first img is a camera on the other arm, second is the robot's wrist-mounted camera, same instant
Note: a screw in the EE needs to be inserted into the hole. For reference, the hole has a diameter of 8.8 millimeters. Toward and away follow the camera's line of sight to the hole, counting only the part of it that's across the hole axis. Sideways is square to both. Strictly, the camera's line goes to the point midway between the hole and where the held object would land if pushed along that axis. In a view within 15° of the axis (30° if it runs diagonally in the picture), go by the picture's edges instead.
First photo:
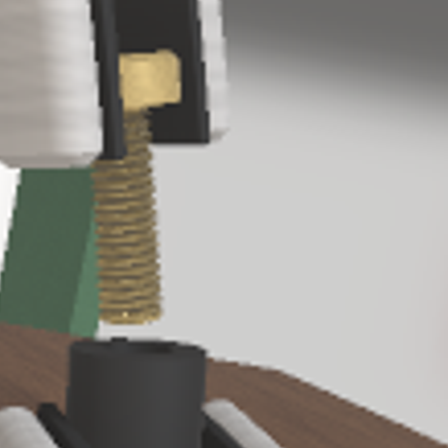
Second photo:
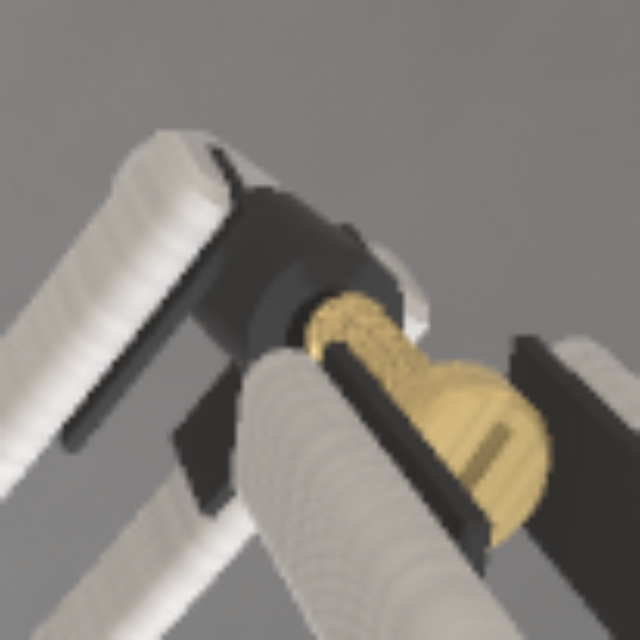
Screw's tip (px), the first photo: (130, 317)
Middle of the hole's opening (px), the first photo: (138, 348)
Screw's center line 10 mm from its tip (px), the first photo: (126, 233)
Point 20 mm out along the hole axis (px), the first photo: (143, 177)
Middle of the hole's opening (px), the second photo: (327, 331)
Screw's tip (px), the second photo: (345, 332)
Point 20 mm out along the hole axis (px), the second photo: (426, 420)
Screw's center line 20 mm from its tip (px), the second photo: (420, 422)
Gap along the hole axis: 3.4 mm
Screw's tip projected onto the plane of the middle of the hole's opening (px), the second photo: (329, 318)
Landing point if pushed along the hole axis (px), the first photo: (129, 346)
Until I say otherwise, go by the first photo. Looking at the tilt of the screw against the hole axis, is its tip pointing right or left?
Right
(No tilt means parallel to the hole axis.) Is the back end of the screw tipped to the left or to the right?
left
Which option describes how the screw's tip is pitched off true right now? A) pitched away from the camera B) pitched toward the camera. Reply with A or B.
A
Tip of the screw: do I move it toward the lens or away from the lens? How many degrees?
Toward the lens, 5.7°
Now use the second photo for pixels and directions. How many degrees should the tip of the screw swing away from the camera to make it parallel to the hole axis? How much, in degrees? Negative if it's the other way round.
-6.1
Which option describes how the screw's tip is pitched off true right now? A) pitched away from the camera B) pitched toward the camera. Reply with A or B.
A
